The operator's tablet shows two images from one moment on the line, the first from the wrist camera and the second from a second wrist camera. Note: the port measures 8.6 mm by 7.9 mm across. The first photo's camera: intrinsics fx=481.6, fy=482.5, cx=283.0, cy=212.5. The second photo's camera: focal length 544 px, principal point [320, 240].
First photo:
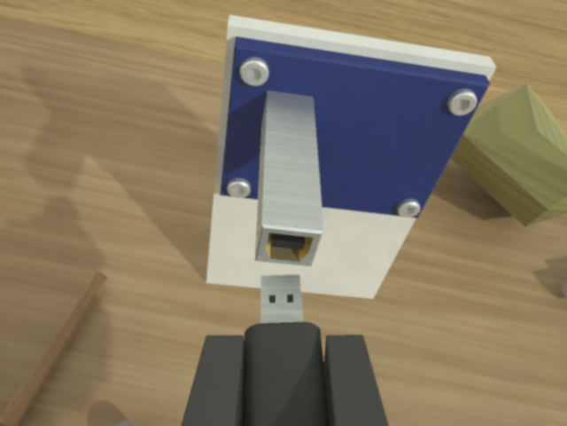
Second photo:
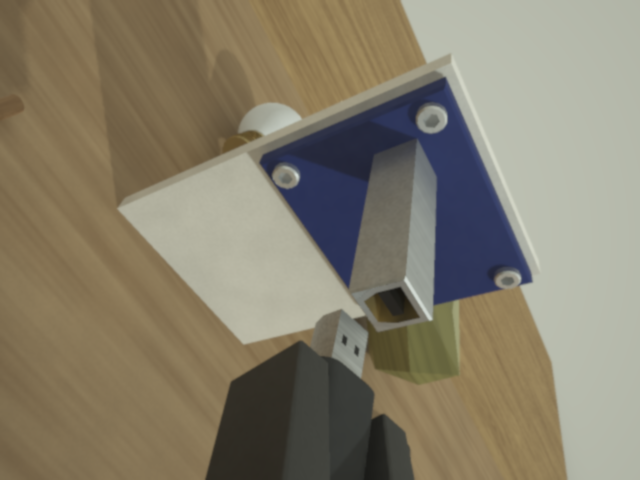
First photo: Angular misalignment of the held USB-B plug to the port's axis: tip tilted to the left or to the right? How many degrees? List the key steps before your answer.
Tip at [280, 283]
20 mm back along its center line: [284, 377]
If it were straight, that would be at [279, 375]
The difference has a component of 4.1 px to the right
At about 5.48 px/mm, that's 4.1 / 5.48 = 0.7 mm
Its tail end leans asin(0.7 / 20) = 2° that way, so its tip points to the left
Answer: Left, 2°
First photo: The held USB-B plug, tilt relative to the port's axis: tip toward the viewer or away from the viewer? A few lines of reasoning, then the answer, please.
If it were straight, the held USB-B plug would be seen about 55° from end-on
It's seen about 58° from end-on
Its tail end leans 58 - 55 = 3° away from the viewer, so its tip points toward the viewer
Answer: Toward
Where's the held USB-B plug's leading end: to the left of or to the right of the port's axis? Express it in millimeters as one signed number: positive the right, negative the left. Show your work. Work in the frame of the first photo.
Tip at [280, 283], port at [287, 247]
Gap along the axis ≈ 1.3 mm
Pushed straight in, it lands at [280, 278]
Its miss has a component of 7.6 px to the left
Scale that way ≈ 4.89 px/mm
Offset = 7.6 / 4.89 = 1.6 mm
Answer: -1.6
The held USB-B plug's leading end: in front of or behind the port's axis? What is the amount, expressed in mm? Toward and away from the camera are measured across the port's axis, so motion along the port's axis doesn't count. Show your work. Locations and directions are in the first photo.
The first photo: tip at [280, 283], port at [287, 247]
The second photo: tip at [340, 325], port at [390, 307]
Let g be the gap along the axis, d the offset away from the first photo's camera, and s the offset to the right in the first photo
s ≈ -1.5 mm
In the first photo it looks 7.5 mm out along the axis: 0.77 g + 0.64 d + 0.01 s = 7.5
In the second photo it looks -9.0 mm across the axis (right is positive): -0.78 d + 0.62 s = -9.0
Solving: g = 1.2 mm, d = 10.3 mm
Answer: Behind, 10.3 mm
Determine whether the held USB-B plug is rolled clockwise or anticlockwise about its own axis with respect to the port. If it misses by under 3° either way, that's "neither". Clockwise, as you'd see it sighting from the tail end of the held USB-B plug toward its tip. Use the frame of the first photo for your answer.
Anticlockwise
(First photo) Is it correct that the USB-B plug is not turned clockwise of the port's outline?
Yes
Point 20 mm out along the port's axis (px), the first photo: [288, 340]
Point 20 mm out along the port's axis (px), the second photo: [380, 404]
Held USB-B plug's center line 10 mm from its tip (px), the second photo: [330, 371]
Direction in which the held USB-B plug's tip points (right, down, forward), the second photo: [0.19, -0.70, 0.69]
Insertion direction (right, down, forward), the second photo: [0.17, -0.66, 0.74]
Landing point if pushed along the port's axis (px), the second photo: [341, 319]
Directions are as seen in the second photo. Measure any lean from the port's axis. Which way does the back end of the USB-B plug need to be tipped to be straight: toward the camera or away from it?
The back end needs to be tipped toward the camera.
